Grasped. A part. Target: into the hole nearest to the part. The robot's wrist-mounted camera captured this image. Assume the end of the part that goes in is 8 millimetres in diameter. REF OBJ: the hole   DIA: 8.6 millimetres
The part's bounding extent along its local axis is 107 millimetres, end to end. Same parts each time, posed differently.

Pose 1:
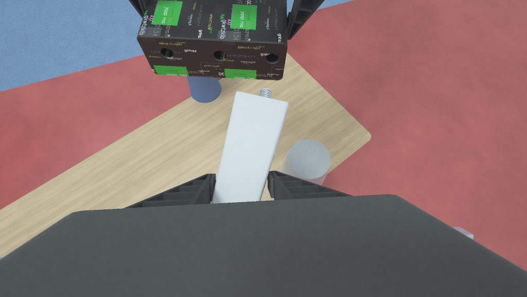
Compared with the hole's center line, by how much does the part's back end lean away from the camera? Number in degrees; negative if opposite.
-0.3

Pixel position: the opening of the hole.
(272, 58)

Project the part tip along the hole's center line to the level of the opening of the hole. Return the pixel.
(267, 59)

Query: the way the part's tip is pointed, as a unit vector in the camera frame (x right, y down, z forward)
[0.22, -0.88, 0.41]

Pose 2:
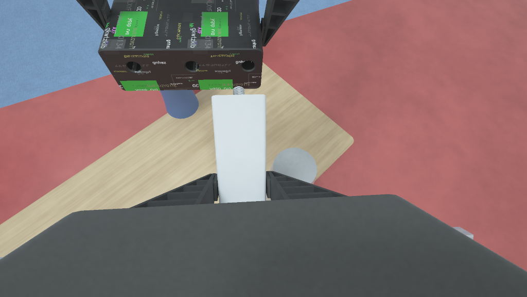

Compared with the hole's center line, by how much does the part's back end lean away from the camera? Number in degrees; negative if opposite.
2.1

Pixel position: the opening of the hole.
(248, 66)

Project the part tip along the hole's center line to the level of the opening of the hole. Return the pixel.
(238, 73)

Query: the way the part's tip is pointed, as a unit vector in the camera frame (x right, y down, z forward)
[-0.07, -0.90, 0.43]

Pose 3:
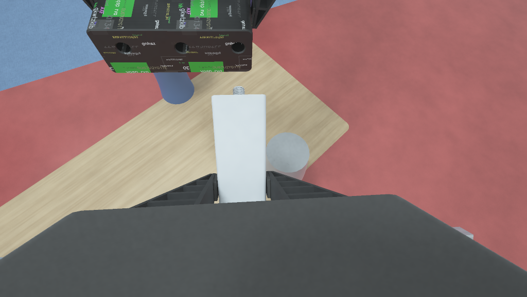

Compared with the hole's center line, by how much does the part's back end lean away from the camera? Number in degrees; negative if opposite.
0.0

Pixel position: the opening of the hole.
(238, 48)

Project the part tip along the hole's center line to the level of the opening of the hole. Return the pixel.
(237, 59)

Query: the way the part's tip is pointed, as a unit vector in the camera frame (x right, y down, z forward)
[-0.07, -0.91, 0.42]

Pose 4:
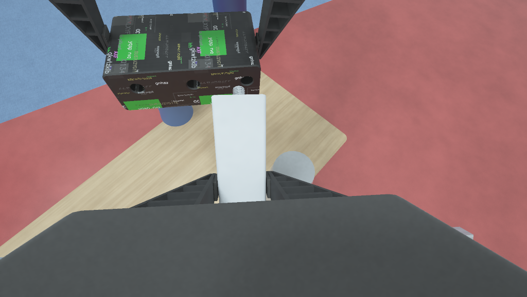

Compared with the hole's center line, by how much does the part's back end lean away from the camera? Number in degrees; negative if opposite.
1.7

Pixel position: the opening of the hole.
(246, 81)

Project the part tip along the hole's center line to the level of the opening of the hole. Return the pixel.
(237, 76)

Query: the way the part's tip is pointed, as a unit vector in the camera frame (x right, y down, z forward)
[-0.07, -0.91, 0.42]

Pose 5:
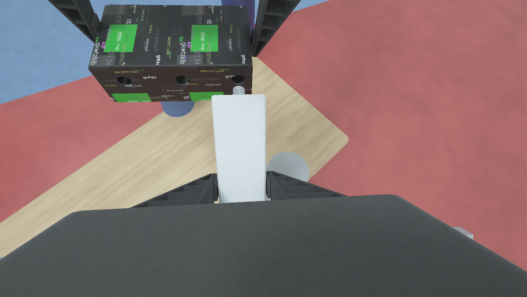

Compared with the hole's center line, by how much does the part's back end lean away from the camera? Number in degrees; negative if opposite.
0.0

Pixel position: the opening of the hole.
(238, 80)

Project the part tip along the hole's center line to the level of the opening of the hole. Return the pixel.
(238, 80)

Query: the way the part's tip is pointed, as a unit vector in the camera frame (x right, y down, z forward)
[-0.07, -0.91, 0.42]

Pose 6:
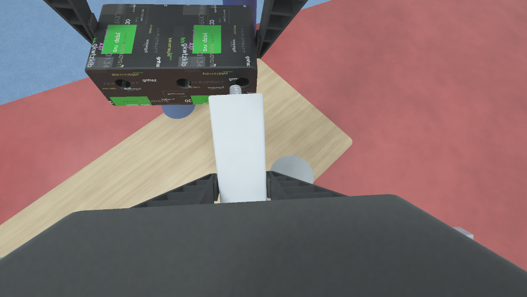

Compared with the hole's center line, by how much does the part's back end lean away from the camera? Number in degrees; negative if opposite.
1.3

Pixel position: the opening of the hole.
(242, 82)

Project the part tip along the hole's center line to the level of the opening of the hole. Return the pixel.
(235, 87)

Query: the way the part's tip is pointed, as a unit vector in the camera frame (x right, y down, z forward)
[-0.10, -0.91, 0.39]

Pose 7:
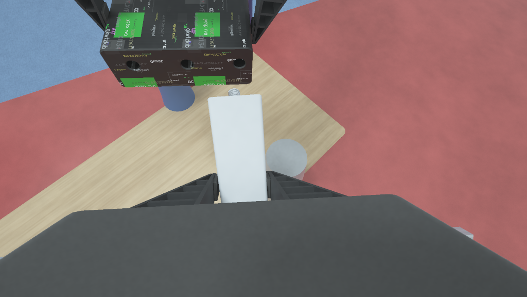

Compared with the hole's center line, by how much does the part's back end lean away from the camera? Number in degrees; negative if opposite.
-1.8

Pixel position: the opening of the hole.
(239, 63)

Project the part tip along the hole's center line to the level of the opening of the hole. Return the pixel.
(232, 62)

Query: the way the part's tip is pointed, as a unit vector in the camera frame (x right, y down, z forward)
[-0.13, -0.88, 0.45]

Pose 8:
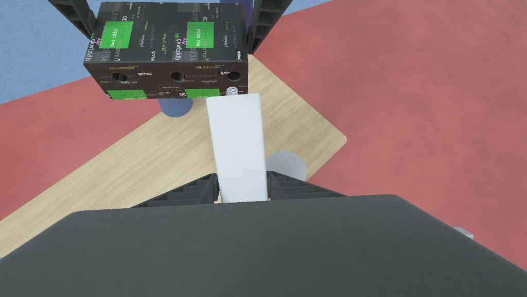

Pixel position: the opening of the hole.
(234, 76)

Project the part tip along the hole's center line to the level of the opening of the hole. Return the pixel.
(231, 78)

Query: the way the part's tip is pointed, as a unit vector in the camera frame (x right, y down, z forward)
[-0.14, -0.90, 0.42]
